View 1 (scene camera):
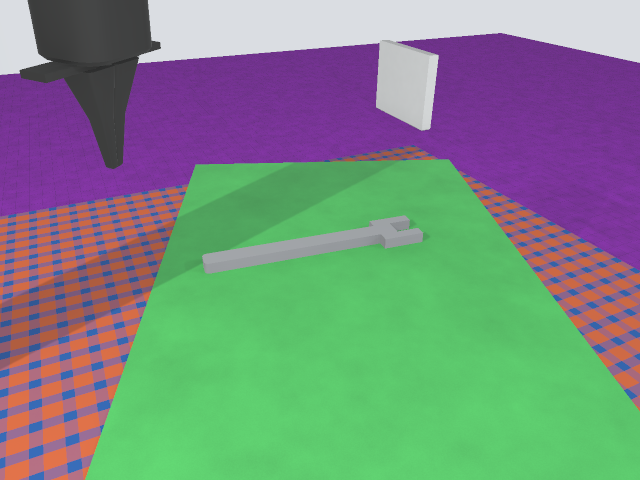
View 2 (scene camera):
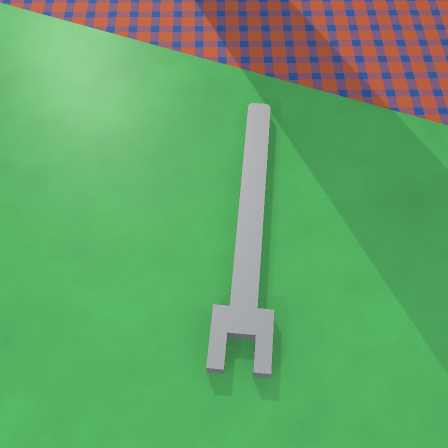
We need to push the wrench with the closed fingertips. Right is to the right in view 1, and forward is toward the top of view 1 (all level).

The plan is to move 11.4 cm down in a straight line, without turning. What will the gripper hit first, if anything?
The table
